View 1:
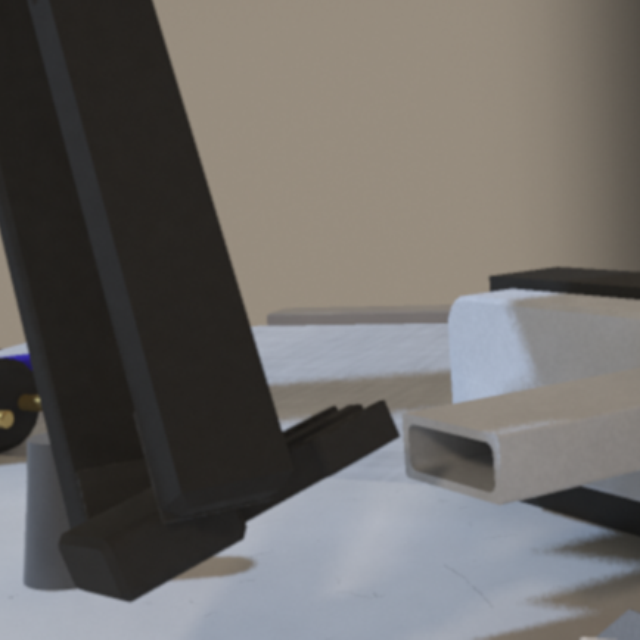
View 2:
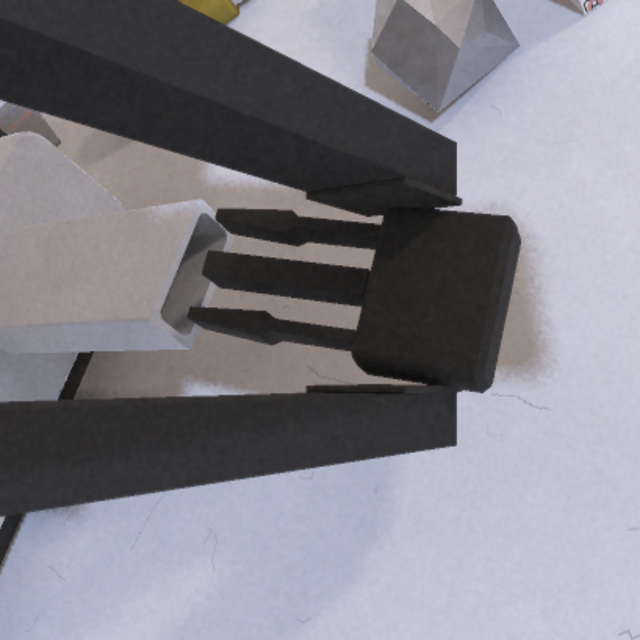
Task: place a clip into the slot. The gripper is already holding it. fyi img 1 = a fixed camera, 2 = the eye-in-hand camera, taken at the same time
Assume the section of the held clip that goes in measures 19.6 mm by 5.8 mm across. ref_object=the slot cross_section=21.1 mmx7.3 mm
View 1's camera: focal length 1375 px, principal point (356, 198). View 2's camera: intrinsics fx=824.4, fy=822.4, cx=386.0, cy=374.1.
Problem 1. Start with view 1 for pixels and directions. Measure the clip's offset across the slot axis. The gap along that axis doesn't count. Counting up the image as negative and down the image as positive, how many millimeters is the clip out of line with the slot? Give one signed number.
-7.6 mm
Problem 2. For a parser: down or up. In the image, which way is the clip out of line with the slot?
up
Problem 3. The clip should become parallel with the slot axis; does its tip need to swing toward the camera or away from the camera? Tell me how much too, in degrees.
6 deg away
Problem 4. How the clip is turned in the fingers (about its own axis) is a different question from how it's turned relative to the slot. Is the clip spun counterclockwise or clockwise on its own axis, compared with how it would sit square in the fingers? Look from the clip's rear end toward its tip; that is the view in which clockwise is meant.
clockwise
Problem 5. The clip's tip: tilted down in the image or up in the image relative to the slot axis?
up
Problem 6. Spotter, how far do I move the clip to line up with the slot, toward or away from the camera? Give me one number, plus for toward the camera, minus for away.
+2.6 mm
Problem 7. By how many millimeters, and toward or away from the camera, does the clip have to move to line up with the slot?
2.6 mm toward the camera.
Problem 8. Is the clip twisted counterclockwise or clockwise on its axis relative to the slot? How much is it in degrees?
12 deg counterclockwise
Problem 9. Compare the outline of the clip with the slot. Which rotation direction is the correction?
Clockwise
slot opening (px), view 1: (449, 457)
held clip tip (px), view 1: (364, 421)
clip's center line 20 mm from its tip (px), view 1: (248, 483)
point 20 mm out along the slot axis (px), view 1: (334, 482)
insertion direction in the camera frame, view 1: [0.84, -0.08, 0.53]
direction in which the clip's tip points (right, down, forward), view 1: [0.80, -0.35, 0.48]
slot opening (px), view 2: (195, 273)
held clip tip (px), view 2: (211, 269)
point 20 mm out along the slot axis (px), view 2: (288, 264)
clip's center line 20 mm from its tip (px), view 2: (333, 284)
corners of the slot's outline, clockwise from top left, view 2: (202, 208), (229, 234), (188, 339), (157, 316)
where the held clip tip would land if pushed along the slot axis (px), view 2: (158, 274)
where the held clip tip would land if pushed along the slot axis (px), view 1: (429, 408)
